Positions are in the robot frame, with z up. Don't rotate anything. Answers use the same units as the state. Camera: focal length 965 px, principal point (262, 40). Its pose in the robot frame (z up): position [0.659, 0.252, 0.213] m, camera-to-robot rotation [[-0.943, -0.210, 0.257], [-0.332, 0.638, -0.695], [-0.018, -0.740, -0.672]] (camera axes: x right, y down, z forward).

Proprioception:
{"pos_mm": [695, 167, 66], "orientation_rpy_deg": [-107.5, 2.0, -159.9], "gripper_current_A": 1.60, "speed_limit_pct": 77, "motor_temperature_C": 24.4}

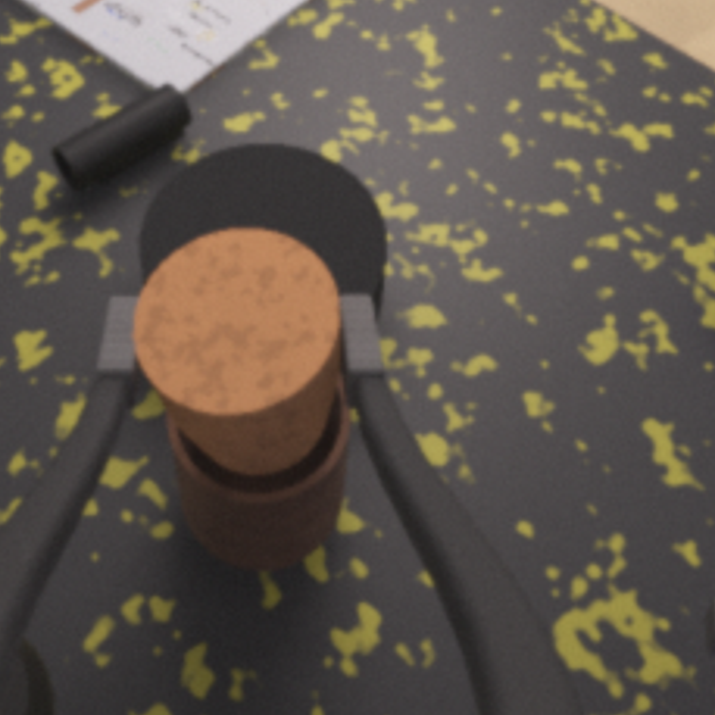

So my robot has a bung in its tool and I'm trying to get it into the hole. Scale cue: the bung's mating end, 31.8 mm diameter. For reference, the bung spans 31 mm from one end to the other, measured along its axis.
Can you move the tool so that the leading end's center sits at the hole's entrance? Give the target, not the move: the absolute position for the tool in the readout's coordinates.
[697, 162, 55]
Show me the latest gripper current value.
1.60 A
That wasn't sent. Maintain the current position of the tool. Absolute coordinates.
[695, 167, 66]
